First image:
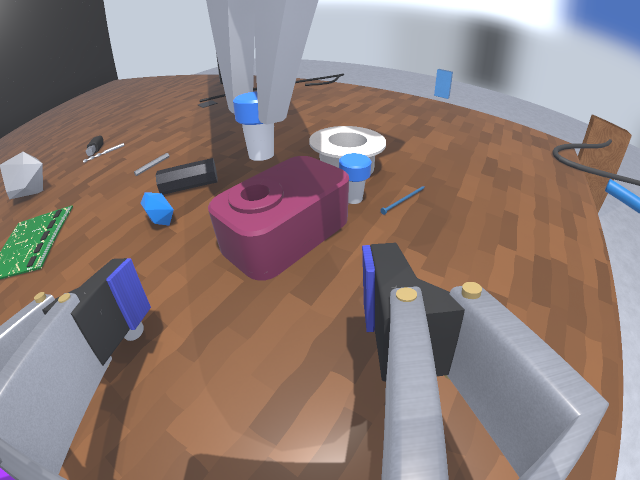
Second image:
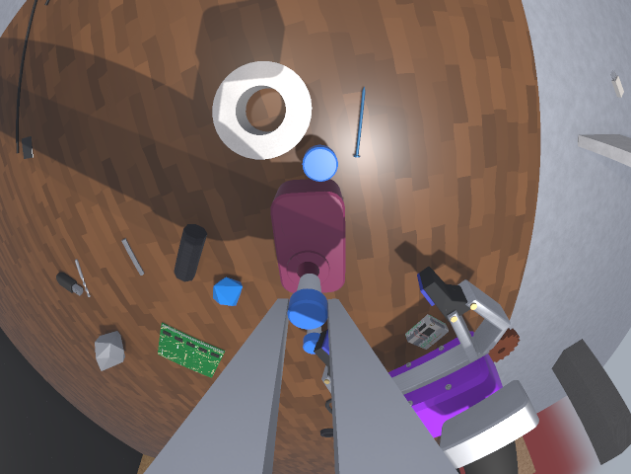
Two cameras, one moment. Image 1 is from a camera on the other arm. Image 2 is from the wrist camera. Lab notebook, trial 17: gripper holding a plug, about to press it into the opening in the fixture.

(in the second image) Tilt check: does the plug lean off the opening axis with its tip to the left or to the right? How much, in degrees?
Right, 1 deg

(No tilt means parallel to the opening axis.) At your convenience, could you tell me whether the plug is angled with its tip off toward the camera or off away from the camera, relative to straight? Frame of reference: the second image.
Away

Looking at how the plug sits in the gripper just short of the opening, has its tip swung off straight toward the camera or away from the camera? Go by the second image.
Its tip has swung 2° away from the camera.

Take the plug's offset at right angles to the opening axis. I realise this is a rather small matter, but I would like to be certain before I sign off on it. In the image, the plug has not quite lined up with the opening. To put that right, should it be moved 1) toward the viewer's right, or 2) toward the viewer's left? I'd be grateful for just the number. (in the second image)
2

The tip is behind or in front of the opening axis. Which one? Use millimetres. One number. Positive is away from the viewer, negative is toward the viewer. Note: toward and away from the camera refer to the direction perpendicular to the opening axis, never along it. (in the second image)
-5.4

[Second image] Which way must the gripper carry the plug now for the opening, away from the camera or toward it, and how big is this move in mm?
Away from the camera, 5.4 mm.
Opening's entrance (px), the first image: (255, 192)
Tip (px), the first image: (261, 155)
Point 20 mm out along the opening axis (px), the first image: (248, 153)
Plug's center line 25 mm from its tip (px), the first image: (255, 100)
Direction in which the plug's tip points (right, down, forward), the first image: [0.01, 0.77, 0.63]
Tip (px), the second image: (309, 281)
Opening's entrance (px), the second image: (308, 271)
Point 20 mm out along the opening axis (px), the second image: (307, 292)
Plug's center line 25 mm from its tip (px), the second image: (307, 313)
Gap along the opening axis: 17.5 mm
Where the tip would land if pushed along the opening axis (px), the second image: (310, 263)
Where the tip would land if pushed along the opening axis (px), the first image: (266, 188)
